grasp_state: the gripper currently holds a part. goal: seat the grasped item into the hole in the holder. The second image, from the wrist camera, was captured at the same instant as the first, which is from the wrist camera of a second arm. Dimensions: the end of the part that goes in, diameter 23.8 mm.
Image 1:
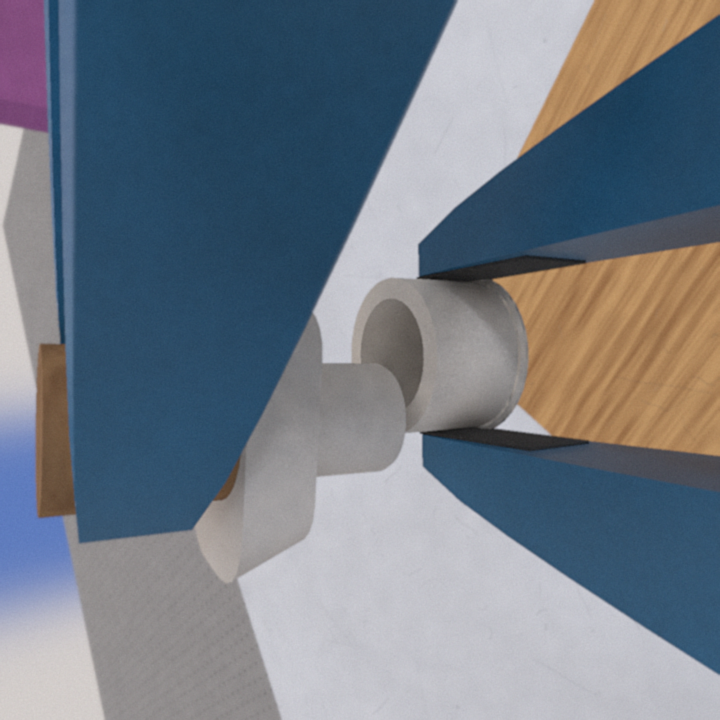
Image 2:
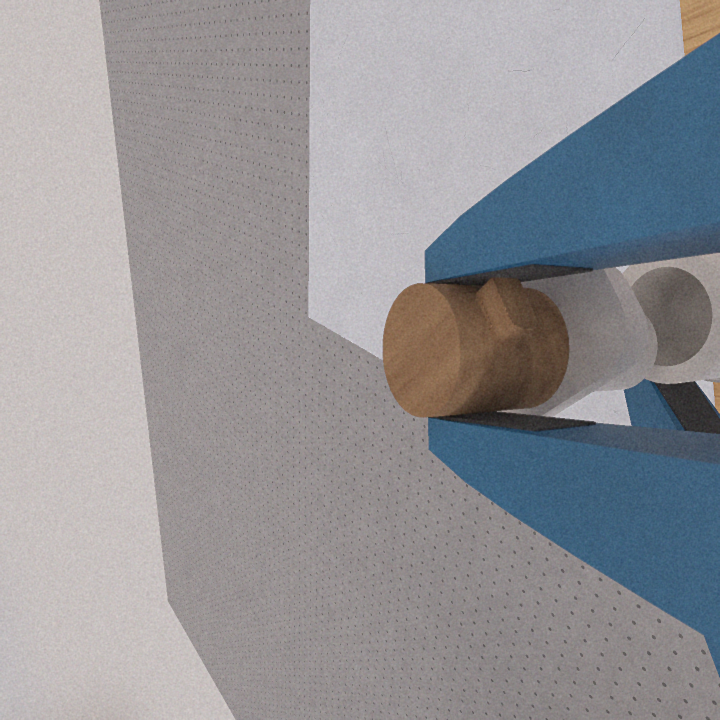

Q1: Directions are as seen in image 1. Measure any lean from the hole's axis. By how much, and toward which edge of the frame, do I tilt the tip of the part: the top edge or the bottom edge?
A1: 1.9° toward the top edge

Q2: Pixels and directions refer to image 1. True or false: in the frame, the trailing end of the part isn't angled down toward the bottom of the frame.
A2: True

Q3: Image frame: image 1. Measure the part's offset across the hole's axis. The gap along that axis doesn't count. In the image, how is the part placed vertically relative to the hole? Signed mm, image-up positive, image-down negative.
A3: -13 mm

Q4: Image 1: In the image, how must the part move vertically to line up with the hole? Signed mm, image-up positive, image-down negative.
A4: +13 mm

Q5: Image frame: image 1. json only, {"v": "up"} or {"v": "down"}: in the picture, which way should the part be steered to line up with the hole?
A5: {"v": "up"}

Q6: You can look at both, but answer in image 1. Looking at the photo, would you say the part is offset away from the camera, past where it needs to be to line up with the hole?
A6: Yes

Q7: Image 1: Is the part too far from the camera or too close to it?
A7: Too far from the camera, by 1 mm.
